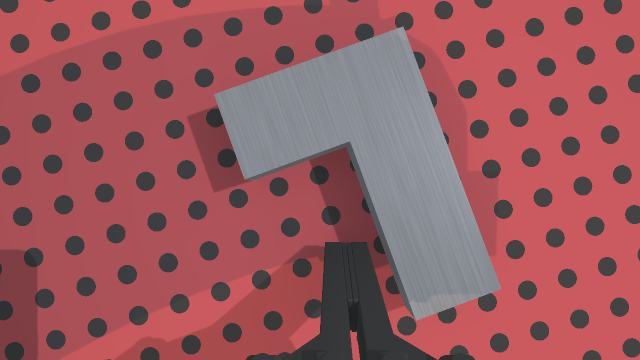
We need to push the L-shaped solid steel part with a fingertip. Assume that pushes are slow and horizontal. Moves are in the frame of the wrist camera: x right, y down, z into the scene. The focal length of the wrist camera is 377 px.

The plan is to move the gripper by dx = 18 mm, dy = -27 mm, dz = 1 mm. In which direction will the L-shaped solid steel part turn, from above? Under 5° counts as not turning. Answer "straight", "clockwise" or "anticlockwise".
anticlockwise
